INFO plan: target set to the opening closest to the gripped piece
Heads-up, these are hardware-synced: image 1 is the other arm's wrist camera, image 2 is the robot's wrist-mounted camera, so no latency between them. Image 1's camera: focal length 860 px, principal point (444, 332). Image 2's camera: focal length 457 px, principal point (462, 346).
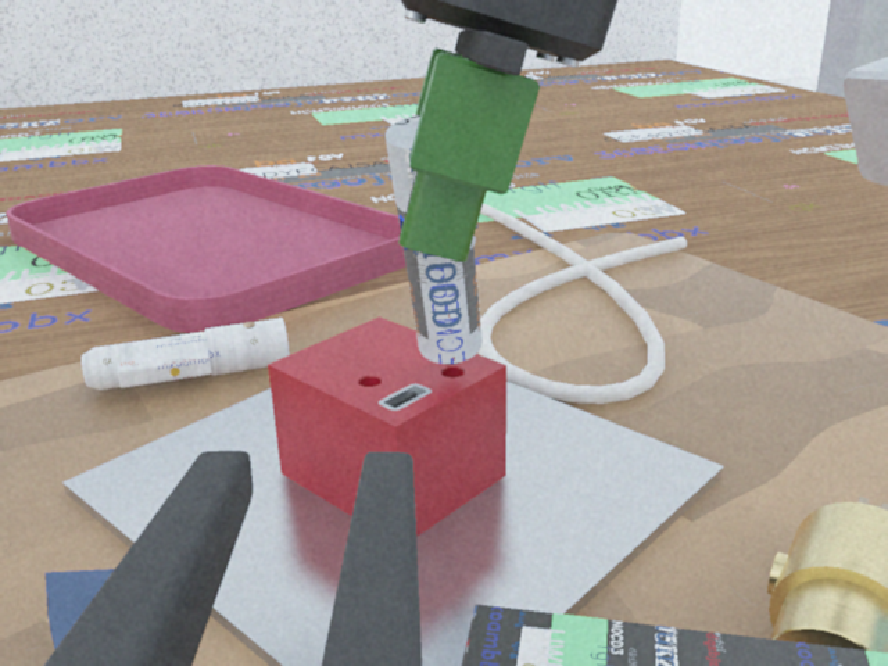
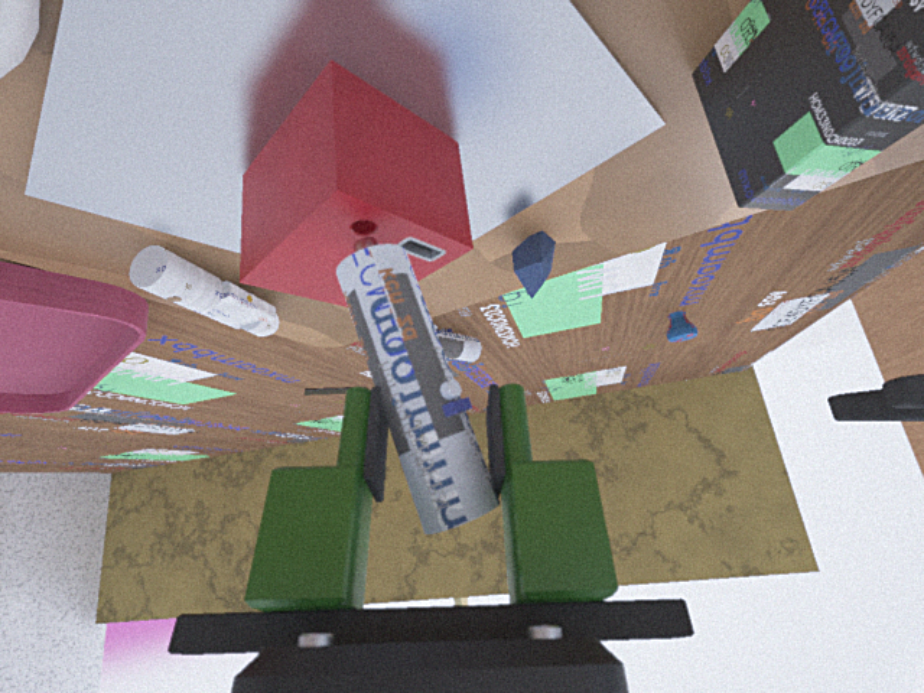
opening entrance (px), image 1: (452, 371)
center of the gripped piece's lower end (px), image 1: (452, 358)
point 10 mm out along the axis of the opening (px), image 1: (452, 340)
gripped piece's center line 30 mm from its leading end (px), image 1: (441, 272)
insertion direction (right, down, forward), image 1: [0.02, 0.91, 0.42]
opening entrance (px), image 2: (364, 228)
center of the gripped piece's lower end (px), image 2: (364, 243)
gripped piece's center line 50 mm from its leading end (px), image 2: (431, 429)
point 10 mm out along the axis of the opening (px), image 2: (366, 262)
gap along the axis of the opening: 0.004 m
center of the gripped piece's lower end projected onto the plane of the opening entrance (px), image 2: (363, 228)
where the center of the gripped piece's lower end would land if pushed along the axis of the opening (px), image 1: (452, 371)

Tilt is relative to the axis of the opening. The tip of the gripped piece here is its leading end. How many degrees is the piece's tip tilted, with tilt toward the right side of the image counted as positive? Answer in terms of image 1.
5°

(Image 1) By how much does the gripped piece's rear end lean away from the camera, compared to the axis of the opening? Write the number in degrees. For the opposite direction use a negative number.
-14

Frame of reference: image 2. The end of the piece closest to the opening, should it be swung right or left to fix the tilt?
It should be swung right.

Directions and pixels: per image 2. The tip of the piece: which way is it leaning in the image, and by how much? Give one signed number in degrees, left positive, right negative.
15°
